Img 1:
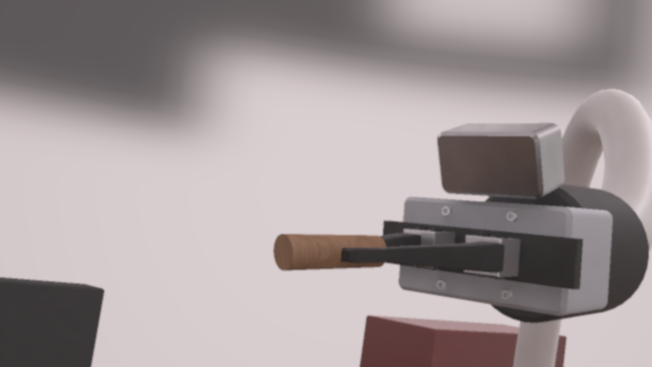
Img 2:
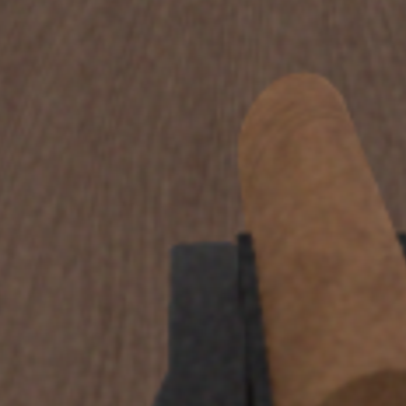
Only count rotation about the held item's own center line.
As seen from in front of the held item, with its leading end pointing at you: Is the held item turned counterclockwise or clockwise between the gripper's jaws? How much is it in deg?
15° counterclockwise

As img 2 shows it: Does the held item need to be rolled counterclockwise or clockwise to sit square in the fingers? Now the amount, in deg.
15° counterclockwise

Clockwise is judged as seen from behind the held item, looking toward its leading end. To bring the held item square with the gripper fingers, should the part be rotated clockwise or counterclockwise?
counterclockwise

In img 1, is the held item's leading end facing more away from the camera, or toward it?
toward

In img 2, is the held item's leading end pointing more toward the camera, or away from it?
away

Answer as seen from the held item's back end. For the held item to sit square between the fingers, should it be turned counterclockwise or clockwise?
counterclockwise
